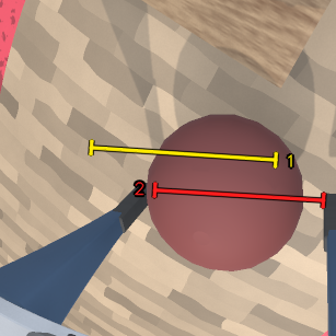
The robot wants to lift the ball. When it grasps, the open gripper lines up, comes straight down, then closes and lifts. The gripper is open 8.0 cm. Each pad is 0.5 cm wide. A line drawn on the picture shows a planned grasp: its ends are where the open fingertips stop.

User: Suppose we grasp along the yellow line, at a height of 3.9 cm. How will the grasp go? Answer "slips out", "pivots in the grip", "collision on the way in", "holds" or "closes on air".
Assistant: collision on the way in
